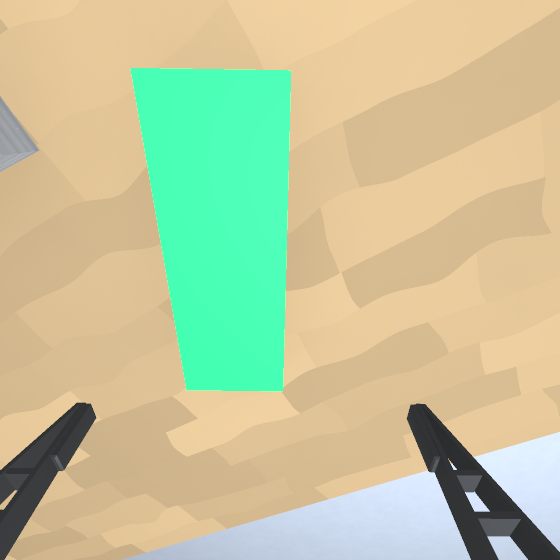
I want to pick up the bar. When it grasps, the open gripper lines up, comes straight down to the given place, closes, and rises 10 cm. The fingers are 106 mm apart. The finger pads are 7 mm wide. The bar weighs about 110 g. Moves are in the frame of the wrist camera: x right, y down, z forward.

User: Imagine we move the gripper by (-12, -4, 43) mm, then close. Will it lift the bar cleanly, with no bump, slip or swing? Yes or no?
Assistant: Yes

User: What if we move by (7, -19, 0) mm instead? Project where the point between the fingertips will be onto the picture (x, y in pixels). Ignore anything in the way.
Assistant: (272, 353)

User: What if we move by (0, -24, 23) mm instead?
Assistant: (256, 328)

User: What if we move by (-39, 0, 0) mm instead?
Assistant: (134, 410)
